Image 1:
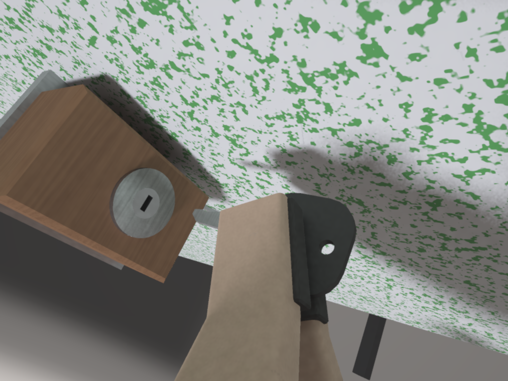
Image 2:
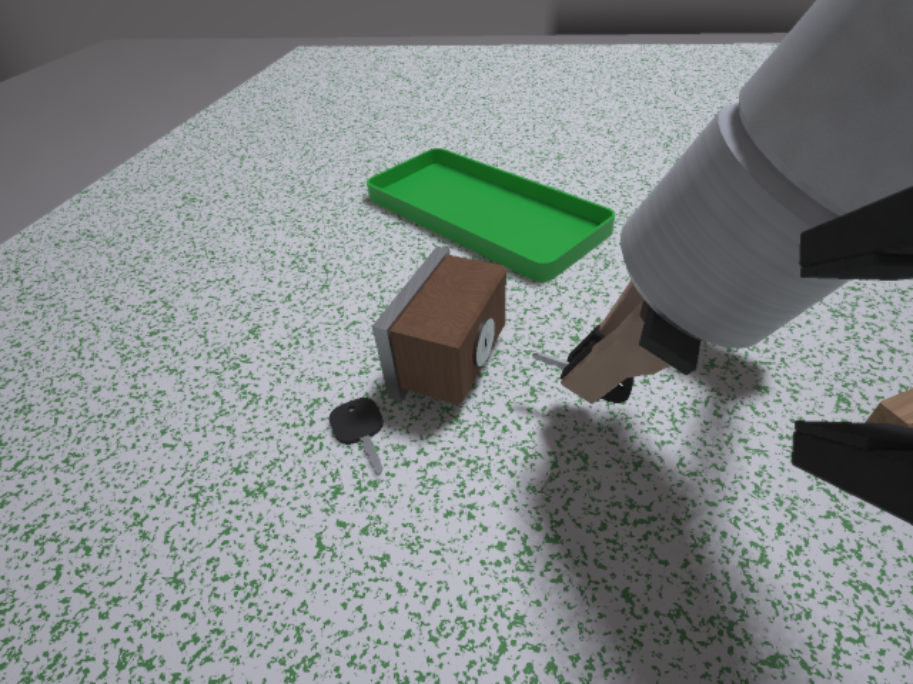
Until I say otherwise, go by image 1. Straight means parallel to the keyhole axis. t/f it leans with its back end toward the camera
false
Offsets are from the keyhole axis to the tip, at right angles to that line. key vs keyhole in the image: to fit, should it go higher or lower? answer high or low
low
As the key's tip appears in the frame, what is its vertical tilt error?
Tip tilted up
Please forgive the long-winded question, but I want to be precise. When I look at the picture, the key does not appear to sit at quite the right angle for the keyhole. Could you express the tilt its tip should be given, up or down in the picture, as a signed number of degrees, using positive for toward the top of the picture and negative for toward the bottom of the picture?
-2°
